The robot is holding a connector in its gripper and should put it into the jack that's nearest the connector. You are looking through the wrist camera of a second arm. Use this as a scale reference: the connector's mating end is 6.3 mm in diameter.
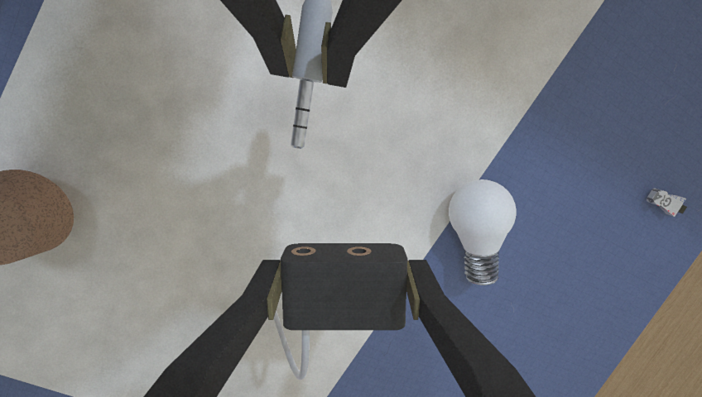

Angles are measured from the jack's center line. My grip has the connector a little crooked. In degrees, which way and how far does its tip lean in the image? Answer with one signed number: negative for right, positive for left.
10°
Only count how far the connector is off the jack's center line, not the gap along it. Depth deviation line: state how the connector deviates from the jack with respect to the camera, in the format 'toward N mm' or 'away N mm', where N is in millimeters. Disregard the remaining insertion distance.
away 4 mm
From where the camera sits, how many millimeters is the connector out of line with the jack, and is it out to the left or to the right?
2 mm, to the left
